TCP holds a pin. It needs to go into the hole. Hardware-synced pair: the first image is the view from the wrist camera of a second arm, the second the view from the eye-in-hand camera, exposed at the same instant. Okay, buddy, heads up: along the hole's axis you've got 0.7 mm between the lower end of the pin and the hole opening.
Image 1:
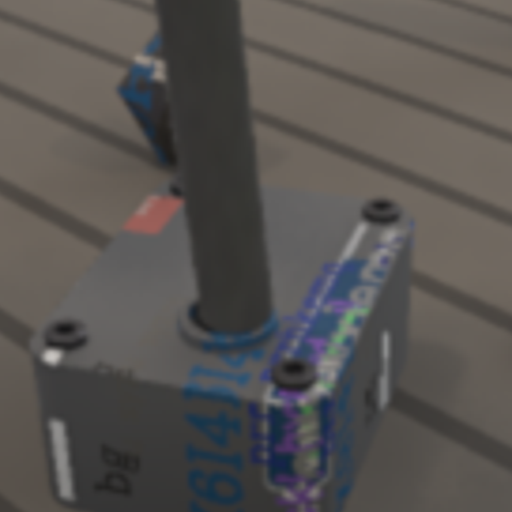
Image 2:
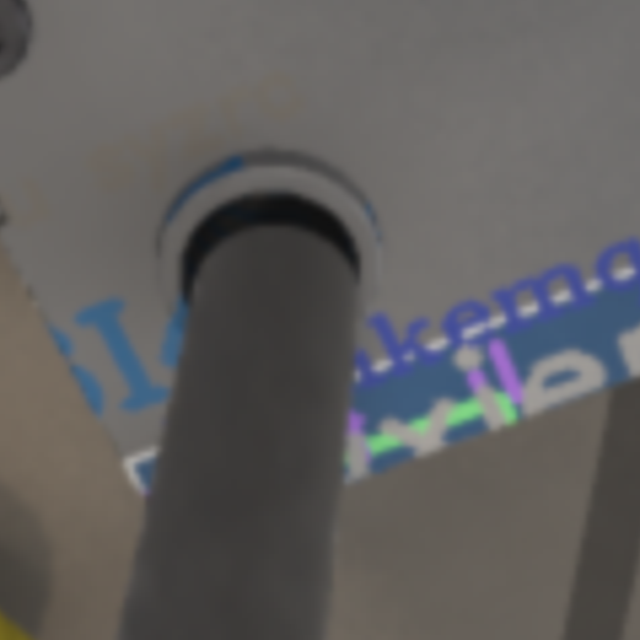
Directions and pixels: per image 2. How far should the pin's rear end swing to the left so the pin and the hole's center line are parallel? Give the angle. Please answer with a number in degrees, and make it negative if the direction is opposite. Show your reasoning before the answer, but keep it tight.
Tip at [276, 302]
30 mm back along its center line: [231, 579]
If it were straight, that would be at [294, 583]
The difference has a component of 62.0 px to the left
At about 19.04 px/mm, that's 62.0 / 19.04 = 3.3 mm
Its rear end leans asin(3.3 / 30) = 6° that way, so its tip points to the right
Answer: -6
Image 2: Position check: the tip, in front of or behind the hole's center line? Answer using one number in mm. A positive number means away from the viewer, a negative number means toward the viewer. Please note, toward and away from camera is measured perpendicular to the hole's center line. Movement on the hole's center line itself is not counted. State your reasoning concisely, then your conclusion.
Image 2: tip at [276, 302], hole at [269, 273]
Image 1: tip at [237, 310], hole at [226, 312]
Let g be the gap along the axis, d the offset away from image 2's camera, and s the offset to the right in image 2
s ≈ 0.3 mm
In image 2 it looks 1.8 mm out along the axis: 0.48 g + 0.88 d = 1.8
In image 1 it looks 0.2 mm out along the axis: 0.85 g - 0.35 d + 0.41 s = 0.2
Solving: g = 0.8 mm, d = 1.6 mm
Answer: 1.6
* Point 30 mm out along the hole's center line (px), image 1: [220, 120]
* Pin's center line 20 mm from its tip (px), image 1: [221, 191]
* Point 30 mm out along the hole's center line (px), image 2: [285, 550]
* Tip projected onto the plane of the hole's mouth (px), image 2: [276, 296]
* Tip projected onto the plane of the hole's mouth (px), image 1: [237, 314]
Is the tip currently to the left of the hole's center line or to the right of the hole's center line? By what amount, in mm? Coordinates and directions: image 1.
Right, 1.5 mm
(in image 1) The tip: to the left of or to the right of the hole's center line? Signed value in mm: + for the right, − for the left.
1.5
